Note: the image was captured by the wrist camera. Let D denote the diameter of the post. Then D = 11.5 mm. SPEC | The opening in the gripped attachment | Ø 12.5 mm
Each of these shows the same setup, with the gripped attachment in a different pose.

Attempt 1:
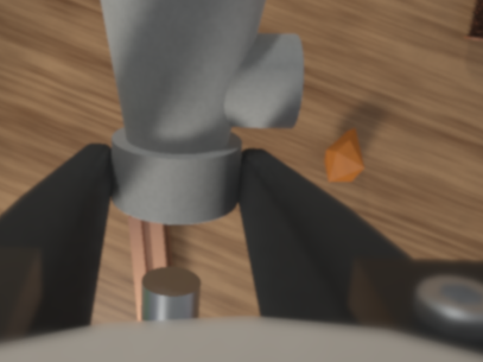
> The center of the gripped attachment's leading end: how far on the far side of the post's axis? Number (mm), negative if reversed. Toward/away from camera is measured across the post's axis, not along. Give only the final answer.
0.0

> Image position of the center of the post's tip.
(171, 280)

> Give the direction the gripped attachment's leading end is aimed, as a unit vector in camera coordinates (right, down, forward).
[-0.03, 0.95, 0.31]

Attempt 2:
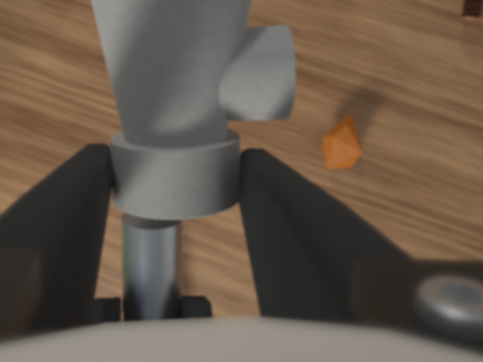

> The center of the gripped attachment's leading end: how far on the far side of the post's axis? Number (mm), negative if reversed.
-0.2

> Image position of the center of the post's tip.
(152, 217)

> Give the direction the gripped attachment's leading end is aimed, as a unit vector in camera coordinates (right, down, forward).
[0.02, 0.97, 0.24]

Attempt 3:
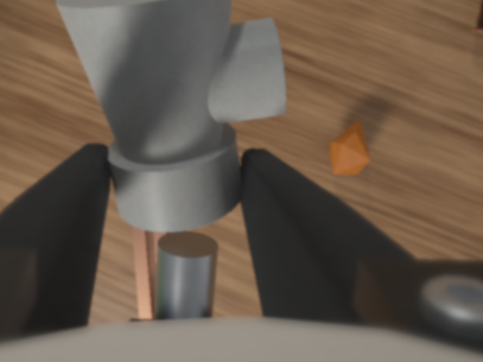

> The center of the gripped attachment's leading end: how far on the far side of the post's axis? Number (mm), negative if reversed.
1.1

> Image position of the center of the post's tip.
(187, 243)

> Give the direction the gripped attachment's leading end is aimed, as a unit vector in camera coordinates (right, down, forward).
[0.15, 0.90, 0.41]

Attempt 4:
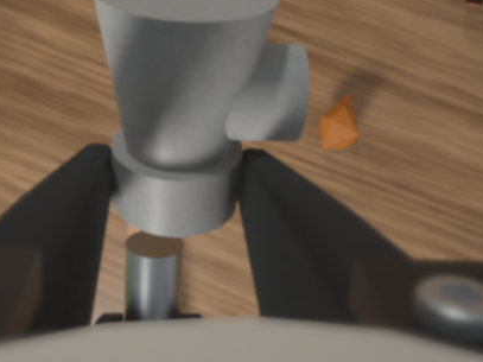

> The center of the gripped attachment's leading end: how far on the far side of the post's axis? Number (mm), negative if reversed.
-1.9

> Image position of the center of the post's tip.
(154, 243)

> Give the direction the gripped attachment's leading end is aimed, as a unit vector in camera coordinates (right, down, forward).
[-0.04, 0.86, 0.51]

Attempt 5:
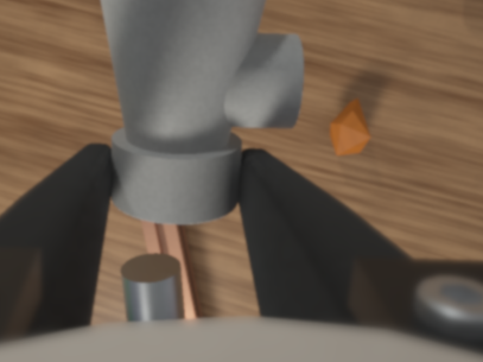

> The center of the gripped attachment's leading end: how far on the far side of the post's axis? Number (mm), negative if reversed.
1.2

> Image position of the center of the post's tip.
(150, 267)

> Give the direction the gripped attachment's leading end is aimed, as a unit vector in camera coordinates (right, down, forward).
[-0.03, 0.95, 0.31]

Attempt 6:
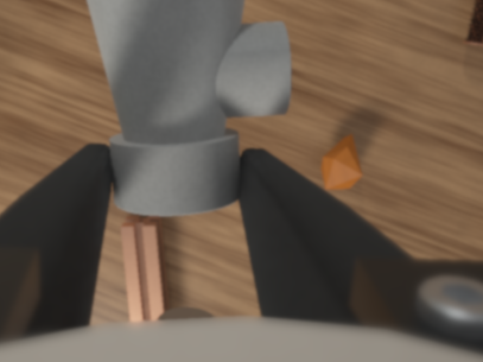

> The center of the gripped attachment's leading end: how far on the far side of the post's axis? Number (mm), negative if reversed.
9.9

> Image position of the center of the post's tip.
(188, 324)

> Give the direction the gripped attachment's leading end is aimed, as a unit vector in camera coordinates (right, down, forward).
[0.05, 0.98, 0.18]

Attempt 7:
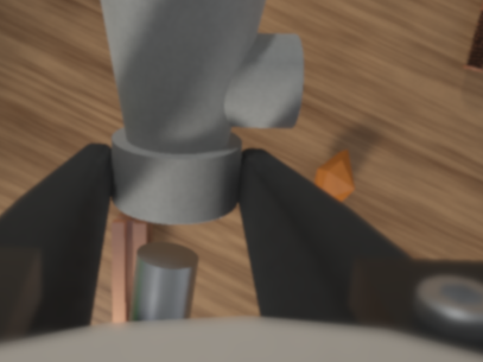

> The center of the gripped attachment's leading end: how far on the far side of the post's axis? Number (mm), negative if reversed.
3.9

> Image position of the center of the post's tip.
(167, 255)

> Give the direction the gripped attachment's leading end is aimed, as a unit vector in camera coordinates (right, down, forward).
[-0.03, 0.95, 0.31]

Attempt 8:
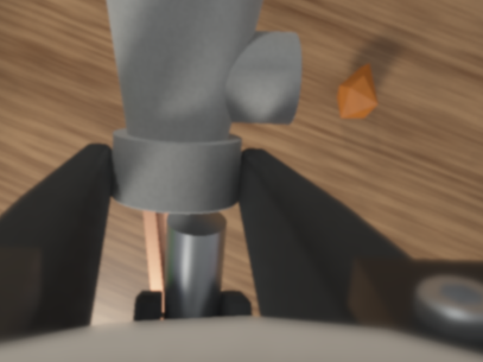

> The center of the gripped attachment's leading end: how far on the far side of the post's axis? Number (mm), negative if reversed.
-1.9

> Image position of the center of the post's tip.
(196, 220)

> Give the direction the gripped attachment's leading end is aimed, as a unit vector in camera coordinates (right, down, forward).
[-0.05, 0.99, 0.16]
